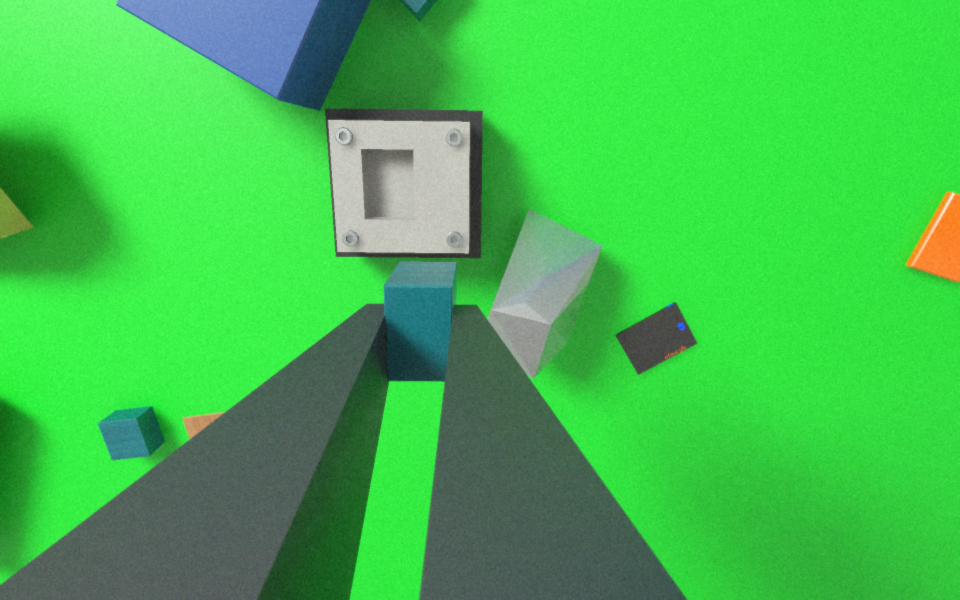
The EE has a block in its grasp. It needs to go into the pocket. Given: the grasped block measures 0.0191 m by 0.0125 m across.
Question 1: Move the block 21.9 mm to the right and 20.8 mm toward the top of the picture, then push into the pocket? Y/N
No. That move goes the wrong way. Move the block 21.9 mm to the left and 20.8 mm toward the top of the picture. Then guide it straight in.
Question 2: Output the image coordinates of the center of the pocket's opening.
(388, 185)
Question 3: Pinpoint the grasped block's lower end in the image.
(429, 302)
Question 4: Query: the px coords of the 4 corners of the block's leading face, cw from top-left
(400, 261), (456, 261), (456, 342), (402, 341)
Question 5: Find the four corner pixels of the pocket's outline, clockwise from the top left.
(360, 148), (413, 149), (415, 220), (364, 219)
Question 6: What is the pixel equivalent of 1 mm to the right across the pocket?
2.7
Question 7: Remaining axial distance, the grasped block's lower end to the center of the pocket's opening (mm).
Hard to tell from nearly end-on: probably 72 to 92 mm. A look from the side would help.
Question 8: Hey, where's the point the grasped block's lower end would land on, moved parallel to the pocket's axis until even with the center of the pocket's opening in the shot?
(448, 240)
